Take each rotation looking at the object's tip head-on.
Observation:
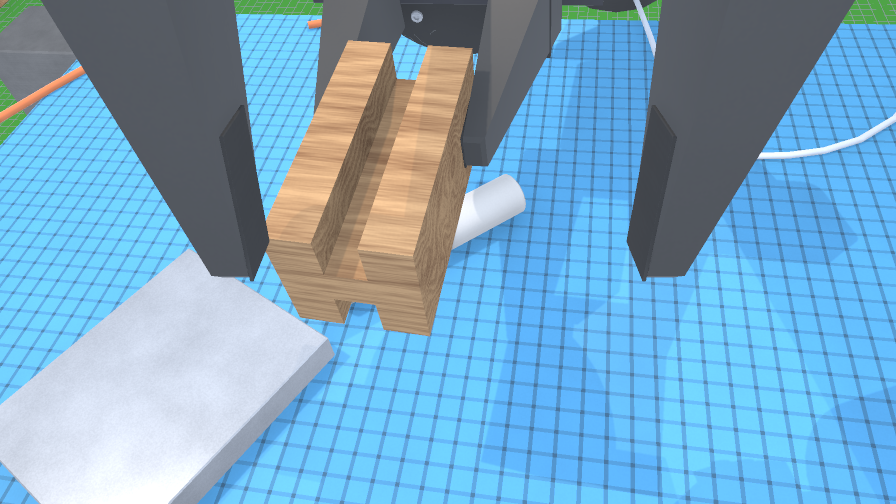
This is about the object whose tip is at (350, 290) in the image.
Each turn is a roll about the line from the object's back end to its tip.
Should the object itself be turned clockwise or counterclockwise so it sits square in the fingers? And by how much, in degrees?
counterclockwise, 2°
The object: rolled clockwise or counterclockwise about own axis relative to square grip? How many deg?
clockwise, 2°
